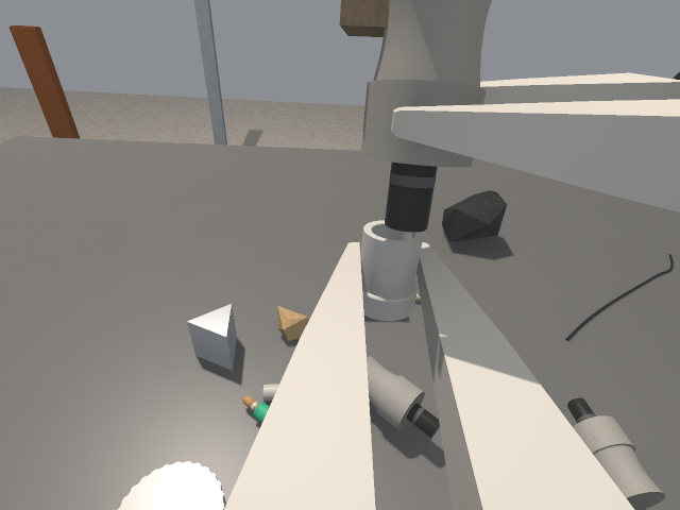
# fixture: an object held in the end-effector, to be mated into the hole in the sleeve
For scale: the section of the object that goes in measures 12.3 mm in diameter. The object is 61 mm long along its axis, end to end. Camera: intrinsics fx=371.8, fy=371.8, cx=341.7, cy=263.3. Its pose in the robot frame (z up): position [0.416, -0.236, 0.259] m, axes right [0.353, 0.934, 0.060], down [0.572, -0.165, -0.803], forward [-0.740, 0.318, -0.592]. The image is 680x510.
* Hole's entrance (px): (393, 231)
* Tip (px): (405, 226)
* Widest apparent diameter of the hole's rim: 43 px
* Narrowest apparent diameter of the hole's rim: 16 px
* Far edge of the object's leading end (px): (406, 222)
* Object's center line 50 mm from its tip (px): (434, 24)
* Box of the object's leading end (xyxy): [385, 221, 426, 232]
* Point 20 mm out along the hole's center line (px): (402, 169)
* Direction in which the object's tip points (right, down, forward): [-0.08, 0.94, 0.35]
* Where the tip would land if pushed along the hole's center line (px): (402, 247)
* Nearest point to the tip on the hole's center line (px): (396, 211)
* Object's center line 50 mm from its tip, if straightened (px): (439, 19)

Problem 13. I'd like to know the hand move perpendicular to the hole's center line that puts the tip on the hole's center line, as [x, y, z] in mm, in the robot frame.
[-11.8, 3.4, -2.0]

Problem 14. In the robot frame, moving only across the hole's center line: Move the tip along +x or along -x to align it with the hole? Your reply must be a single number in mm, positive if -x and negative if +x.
11.8

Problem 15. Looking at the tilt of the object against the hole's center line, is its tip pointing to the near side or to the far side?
Near side

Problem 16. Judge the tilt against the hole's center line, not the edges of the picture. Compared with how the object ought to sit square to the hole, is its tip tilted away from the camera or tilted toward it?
Toward it

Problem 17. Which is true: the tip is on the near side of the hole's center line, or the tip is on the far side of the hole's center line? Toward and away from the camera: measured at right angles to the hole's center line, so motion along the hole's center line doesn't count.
Near side

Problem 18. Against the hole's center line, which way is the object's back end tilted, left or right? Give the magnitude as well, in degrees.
Left, 1°

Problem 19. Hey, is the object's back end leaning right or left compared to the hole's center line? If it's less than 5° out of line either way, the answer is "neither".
neither
